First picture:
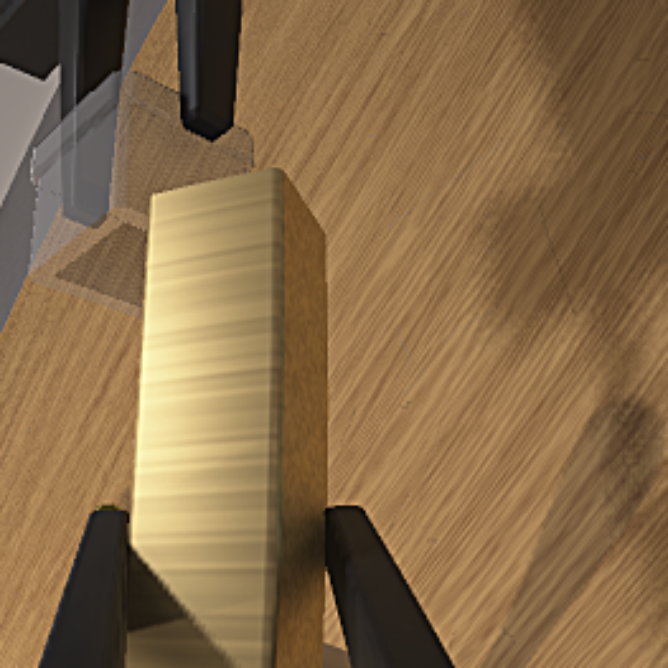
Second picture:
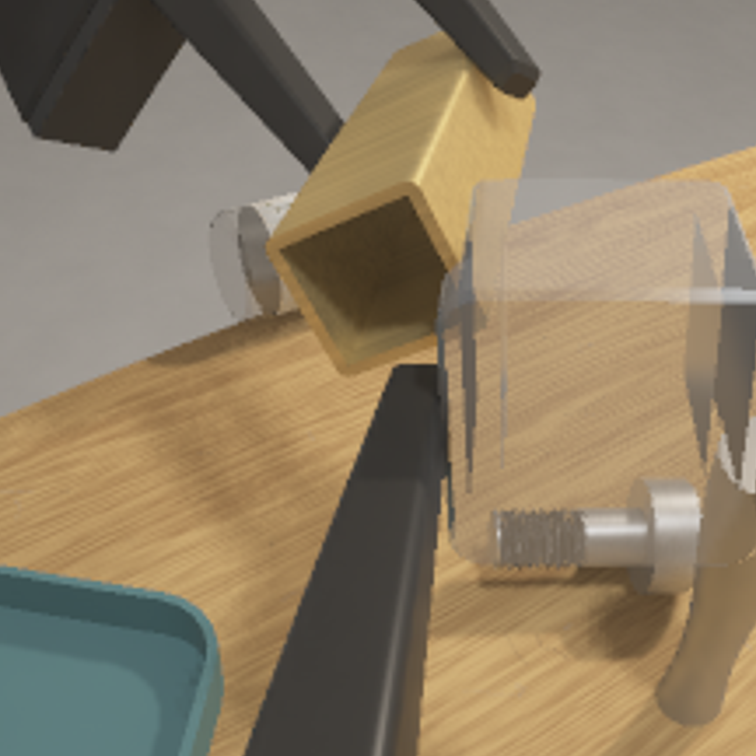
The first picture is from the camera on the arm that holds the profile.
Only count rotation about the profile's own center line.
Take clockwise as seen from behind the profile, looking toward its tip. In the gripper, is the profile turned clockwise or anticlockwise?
Anticlockwise

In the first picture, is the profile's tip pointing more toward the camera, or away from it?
Away
